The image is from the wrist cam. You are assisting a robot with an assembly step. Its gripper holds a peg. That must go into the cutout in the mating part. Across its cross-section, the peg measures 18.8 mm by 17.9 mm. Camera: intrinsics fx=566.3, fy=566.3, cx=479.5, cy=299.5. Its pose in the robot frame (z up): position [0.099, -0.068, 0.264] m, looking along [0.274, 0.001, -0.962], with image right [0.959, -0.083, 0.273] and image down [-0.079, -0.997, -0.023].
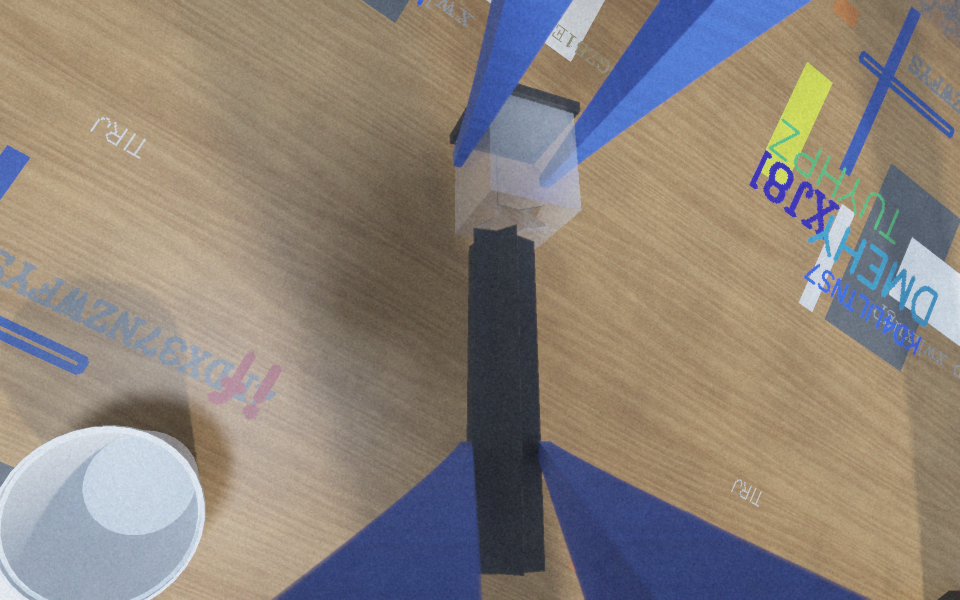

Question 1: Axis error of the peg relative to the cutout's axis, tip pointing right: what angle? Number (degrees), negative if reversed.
+1

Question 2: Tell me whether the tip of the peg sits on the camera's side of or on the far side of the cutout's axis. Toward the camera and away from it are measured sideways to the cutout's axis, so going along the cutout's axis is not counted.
camera's side

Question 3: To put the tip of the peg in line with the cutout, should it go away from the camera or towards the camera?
away

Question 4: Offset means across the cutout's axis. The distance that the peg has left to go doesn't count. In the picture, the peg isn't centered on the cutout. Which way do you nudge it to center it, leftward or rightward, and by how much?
Rightward, 5 mm

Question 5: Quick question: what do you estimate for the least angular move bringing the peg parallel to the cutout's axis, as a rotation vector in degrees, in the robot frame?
[-1, 0, 0]

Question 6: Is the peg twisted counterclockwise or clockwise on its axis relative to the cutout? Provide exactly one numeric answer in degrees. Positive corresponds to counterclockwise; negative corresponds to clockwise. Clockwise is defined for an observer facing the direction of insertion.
+16

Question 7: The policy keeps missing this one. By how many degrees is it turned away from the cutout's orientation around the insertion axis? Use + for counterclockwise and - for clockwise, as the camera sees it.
16°

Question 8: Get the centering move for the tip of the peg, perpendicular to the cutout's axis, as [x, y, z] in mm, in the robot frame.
[5.1, -1.2, -0.7]

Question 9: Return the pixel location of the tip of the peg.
(499, 239)

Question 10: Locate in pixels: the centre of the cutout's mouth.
(515, 222)

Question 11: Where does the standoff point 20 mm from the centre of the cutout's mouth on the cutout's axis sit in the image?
(517, 287)

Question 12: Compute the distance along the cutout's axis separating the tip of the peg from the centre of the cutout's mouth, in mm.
6 mm

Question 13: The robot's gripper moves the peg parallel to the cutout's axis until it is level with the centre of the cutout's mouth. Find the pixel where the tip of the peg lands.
(499, 218)

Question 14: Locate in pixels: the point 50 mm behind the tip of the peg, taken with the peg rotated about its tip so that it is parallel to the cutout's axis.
(503, 420)
